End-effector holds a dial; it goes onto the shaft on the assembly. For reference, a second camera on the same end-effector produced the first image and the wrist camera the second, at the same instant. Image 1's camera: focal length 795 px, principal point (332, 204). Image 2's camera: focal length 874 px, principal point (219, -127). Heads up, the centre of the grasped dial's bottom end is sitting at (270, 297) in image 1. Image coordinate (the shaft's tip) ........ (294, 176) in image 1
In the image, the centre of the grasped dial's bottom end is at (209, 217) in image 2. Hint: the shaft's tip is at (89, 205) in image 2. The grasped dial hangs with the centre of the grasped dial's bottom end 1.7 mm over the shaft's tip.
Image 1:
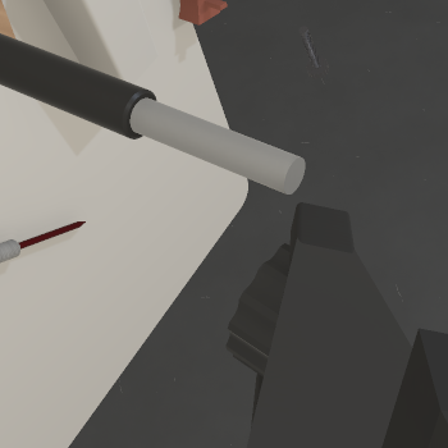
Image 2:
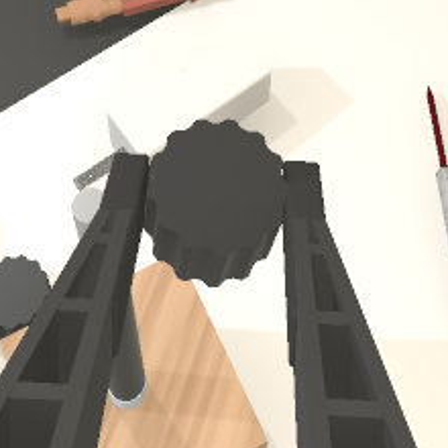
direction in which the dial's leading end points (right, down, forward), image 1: [-0.82, -0.46, 0.34]
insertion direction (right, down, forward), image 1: [-0.86, -0.35, 0.36]
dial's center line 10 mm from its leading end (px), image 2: (216, 194)
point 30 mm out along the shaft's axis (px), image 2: (72, 123)
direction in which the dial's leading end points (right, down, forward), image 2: [-0.12, 0.70, 0.70]
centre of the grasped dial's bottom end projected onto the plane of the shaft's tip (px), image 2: (209, 221)
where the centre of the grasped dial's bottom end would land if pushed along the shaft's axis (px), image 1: (262, 293)

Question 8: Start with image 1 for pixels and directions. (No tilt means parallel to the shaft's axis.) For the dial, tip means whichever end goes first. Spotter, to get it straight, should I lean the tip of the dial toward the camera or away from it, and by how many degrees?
Away from the camera, 2°

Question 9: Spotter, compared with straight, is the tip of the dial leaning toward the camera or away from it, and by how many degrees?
Toward the camera, 2°

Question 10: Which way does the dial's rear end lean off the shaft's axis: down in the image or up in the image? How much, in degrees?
7° down

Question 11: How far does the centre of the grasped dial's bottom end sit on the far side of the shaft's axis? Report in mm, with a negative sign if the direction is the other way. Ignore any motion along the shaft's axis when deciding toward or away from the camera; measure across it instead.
+8
